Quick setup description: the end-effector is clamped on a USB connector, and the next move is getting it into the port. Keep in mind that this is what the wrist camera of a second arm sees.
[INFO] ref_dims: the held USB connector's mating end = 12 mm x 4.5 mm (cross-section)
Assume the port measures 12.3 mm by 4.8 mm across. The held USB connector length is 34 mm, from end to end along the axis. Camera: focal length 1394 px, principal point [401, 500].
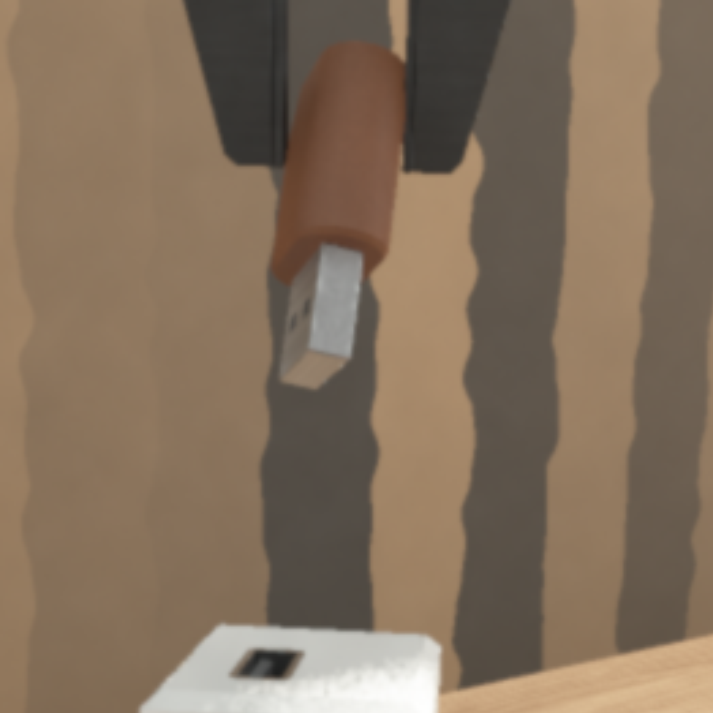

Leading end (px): [313, 371]
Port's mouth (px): [268, 663]
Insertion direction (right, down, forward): [-0.04, 0.99, 0.12]
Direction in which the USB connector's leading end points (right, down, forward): [-0.11, 0.97, -0.23]
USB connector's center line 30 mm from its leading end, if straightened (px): [321, 78]
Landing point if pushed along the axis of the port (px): [304, 660]

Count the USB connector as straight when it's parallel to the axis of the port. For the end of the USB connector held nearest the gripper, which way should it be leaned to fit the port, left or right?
left

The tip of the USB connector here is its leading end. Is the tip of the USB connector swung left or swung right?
It's swung left.

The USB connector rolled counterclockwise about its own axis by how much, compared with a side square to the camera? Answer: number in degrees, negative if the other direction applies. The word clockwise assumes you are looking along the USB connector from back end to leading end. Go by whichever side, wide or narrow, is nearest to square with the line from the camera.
+14

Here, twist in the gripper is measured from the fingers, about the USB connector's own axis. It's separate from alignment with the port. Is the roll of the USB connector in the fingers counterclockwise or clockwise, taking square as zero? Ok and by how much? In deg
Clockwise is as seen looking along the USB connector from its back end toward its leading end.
Counterclockwise, 22 degrees

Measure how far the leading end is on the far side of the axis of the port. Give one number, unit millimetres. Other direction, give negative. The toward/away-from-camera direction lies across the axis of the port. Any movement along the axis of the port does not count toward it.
+1.7

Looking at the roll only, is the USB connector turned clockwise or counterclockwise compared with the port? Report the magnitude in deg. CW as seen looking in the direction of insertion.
Counterclockwise, 22 degrees

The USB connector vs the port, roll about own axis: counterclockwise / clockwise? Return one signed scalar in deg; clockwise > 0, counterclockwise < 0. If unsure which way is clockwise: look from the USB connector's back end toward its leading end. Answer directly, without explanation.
-22

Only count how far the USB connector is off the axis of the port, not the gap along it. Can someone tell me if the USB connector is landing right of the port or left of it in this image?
It's landing right of it.

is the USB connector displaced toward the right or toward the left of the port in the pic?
toward the right

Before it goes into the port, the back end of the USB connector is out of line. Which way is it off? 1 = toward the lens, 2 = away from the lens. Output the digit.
2

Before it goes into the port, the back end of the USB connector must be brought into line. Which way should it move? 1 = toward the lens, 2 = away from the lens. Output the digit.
1
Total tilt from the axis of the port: 21 degrees
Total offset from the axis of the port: 4.2 mm
